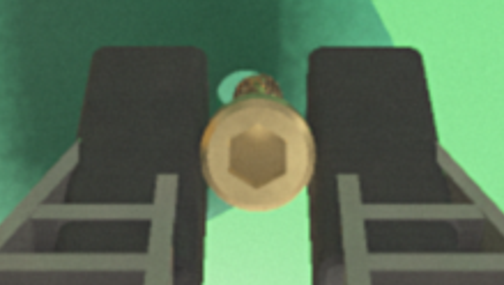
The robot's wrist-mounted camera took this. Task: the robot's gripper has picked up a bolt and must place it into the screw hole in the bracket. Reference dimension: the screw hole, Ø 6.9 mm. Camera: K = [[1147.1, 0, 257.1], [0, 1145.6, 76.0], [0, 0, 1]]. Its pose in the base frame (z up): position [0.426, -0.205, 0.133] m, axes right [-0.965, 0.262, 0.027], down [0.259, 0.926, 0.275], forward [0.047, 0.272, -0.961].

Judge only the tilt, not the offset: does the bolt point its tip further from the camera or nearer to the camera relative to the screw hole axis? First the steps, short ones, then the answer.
If it were straight, the bolt would be seen about 17° from end-on
It's seen about 6° from end-on
Its rear end leans 17 - 6 = 11° nearer to the camera, so its tip points further from the camera
Final answer: Further
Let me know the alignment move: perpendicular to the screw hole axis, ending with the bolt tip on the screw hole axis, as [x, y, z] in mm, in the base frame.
[1.5, 0.3, 0.0]
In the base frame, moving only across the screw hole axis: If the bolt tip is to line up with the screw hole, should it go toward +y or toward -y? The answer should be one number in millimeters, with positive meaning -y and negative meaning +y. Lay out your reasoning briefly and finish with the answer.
Move to the right ≈ -1.4 mm, along [-0.98, 0.19, 0.00]
Move further from the camera ≈ 0.6 mm, along [0.19, 0.98, 0.00]
y: -1.4 × 0.19 + 0.6 × 0.98 = 0.3 mm
Final answer: -0.3
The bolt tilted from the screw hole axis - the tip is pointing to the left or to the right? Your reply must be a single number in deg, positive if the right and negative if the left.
1
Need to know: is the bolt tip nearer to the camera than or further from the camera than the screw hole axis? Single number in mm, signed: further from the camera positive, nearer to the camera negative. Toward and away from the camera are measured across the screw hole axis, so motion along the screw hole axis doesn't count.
-0.6
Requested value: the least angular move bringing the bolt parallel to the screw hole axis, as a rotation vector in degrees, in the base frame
[-11, 1, 0]
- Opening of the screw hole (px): (245, 98)
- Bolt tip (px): (257, 98)
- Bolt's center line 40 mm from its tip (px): (257, 152)
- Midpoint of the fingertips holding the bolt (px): (257, 101)
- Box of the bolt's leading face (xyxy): [233, 74, 281, 122]
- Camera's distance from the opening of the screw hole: 13.7 cm
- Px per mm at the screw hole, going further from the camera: 8.0
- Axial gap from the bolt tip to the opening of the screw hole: 2.2 mm
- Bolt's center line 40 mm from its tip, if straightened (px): (270, 238)
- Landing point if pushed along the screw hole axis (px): (257, 93)
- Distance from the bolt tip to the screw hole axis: 1.6 mm
